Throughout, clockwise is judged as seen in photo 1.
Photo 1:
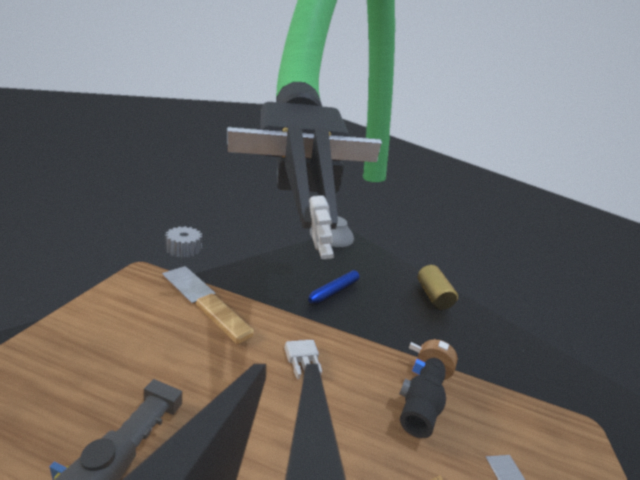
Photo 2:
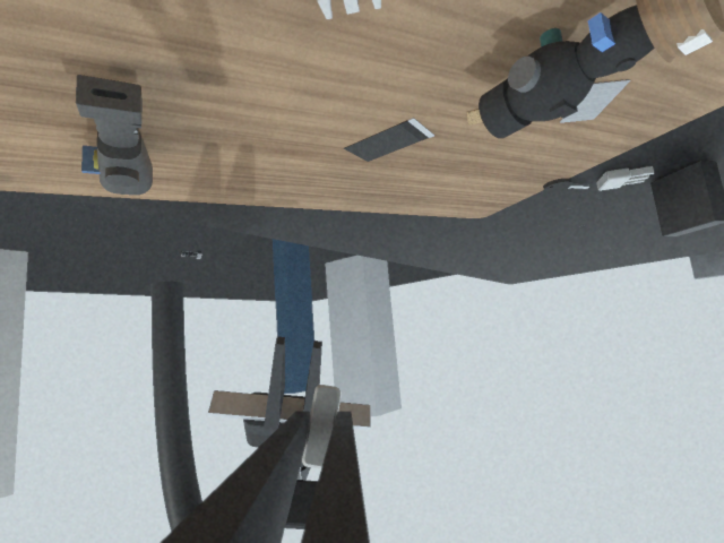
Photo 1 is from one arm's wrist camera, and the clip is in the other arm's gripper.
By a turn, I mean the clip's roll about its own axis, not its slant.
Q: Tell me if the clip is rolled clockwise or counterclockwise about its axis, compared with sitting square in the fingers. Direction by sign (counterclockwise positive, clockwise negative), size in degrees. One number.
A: 9

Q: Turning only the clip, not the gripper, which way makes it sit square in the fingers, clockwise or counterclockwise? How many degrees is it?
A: 9 degrees clockwise
